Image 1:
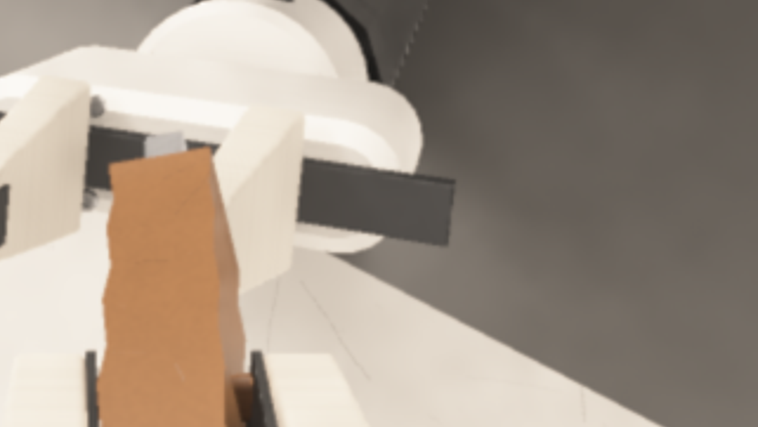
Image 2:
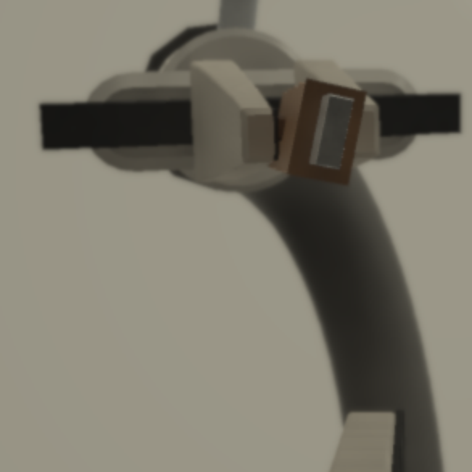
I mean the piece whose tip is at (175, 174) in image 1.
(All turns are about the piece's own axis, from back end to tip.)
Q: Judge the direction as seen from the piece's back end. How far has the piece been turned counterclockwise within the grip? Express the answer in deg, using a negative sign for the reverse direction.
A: 14
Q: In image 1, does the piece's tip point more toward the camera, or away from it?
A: away
